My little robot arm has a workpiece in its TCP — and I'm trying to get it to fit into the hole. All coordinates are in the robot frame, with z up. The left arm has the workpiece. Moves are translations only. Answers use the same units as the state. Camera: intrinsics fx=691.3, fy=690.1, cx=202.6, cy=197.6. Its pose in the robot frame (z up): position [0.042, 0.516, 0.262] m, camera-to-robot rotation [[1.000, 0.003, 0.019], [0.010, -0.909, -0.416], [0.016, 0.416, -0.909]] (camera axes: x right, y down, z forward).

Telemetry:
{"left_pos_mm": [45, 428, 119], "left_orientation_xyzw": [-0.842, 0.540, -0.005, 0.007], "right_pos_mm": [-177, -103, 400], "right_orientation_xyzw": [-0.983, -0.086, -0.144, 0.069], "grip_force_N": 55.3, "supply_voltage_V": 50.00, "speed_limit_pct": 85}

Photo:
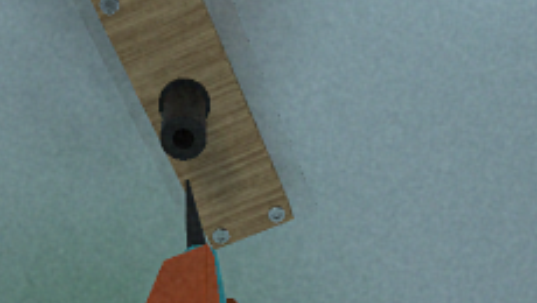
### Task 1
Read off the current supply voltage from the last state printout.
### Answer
50.00 V
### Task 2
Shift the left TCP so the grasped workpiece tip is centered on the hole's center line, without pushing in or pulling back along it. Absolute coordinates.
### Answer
[44, 434, 119]
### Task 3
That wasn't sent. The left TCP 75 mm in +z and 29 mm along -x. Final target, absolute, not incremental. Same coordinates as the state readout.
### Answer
[16, 428, 194]
